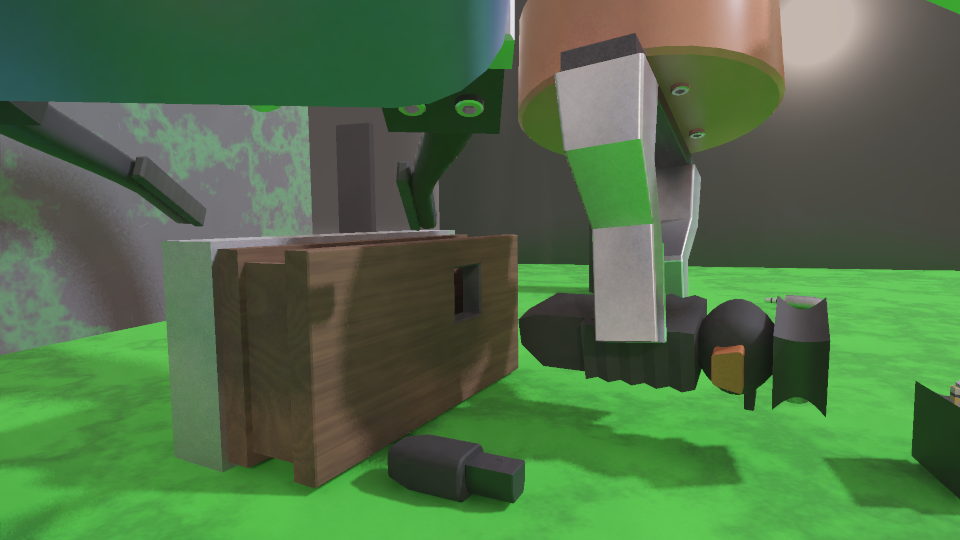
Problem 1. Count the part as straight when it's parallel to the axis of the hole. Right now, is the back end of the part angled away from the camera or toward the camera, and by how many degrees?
Toward the camera, 2 degrees
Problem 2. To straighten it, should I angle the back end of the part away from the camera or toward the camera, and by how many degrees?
Away from the camera, 2 degrees
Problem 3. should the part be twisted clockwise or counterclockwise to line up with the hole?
clockwise
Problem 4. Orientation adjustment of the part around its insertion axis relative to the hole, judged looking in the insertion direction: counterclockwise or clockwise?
clockwise
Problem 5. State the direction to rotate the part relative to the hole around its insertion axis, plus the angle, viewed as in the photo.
clockwise, 15°
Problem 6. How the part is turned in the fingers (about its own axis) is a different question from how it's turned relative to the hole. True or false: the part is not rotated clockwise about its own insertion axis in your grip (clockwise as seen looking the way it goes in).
True
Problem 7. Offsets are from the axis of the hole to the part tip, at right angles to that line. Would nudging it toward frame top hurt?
No
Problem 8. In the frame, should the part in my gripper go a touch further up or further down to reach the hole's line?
up
